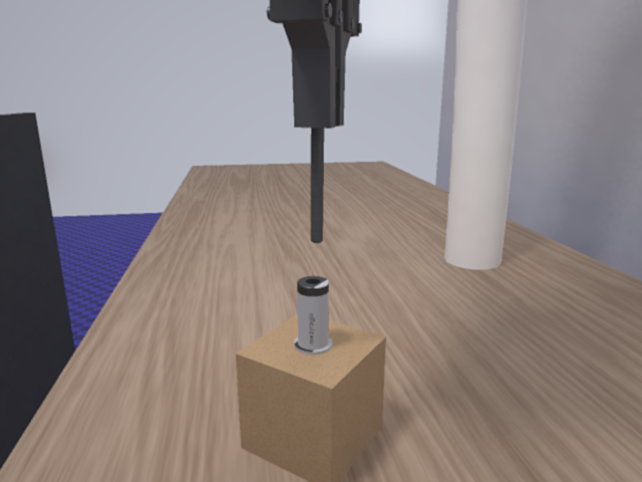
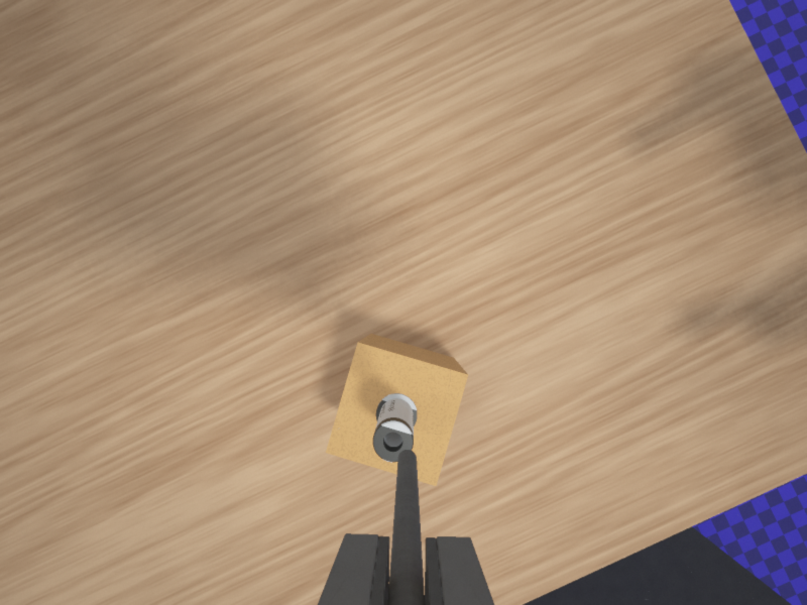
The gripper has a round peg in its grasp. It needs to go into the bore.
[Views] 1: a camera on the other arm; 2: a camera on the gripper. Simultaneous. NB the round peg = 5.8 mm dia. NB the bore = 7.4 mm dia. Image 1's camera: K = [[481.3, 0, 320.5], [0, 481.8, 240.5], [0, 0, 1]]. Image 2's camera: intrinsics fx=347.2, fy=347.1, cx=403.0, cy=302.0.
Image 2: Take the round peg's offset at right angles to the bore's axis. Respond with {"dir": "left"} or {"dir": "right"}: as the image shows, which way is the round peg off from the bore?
{"dir": "right"}

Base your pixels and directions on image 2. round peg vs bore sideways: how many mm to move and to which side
5.3 mm, left

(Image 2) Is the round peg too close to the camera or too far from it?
Too close

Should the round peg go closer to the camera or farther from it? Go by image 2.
Farther
